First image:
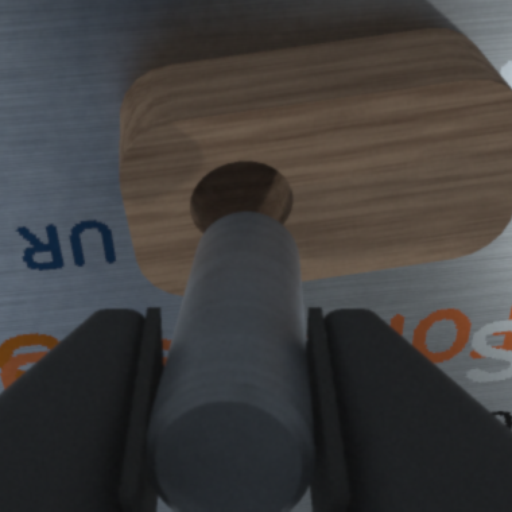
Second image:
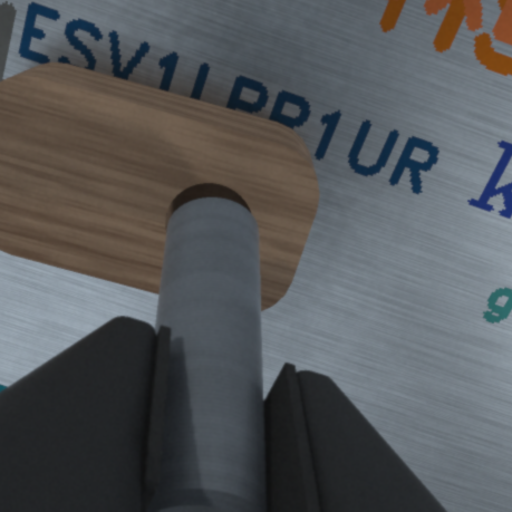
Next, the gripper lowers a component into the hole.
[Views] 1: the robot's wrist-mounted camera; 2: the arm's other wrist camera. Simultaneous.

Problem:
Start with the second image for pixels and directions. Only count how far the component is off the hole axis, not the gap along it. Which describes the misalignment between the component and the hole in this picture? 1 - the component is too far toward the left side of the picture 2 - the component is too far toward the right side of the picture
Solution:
2

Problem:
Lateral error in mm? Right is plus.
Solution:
1 mm

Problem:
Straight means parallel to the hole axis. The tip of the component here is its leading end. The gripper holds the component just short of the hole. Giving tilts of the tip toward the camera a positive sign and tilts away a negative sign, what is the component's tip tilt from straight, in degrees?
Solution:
+21°

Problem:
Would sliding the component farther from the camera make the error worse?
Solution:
No

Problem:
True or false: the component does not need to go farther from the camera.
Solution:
False

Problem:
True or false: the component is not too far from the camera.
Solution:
True

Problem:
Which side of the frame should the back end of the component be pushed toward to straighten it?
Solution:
Left
